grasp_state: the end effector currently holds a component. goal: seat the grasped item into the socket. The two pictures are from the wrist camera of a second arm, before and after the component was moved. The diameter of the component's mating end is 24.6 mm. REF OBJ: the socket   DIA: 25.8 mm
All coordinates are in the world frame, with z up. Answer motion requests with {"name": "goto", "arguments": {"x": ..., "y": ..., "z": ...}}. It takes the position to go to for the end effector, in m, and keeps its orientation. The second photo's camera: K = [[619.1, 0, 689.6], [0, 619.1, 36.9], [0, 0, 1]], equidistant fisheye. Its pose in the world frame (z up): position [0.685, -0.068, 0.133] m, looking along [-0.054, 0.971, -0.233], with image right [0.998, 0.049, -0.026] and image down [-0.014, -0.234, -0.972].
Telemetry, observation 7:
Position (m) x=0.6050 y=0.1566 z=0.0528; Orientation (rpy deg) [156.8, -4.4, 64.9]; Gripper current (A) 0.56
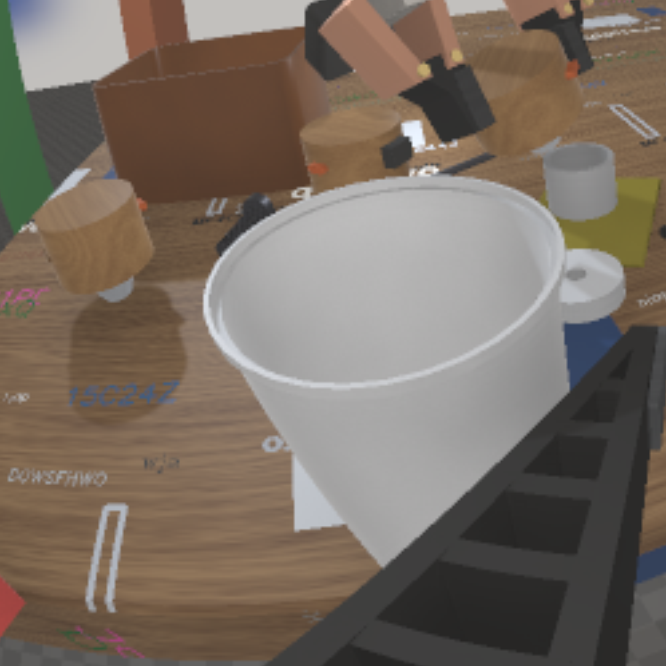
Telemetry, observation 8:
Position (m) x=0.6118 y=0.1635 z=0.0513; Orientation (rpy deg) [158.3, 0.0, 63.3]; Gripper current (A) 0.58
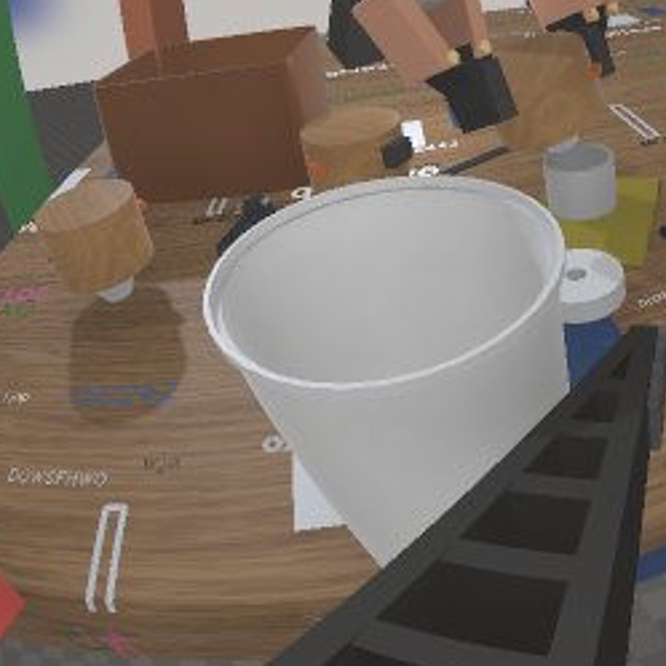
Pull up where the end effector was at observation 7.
x=0.6050 y=0.1566 z=0.0528
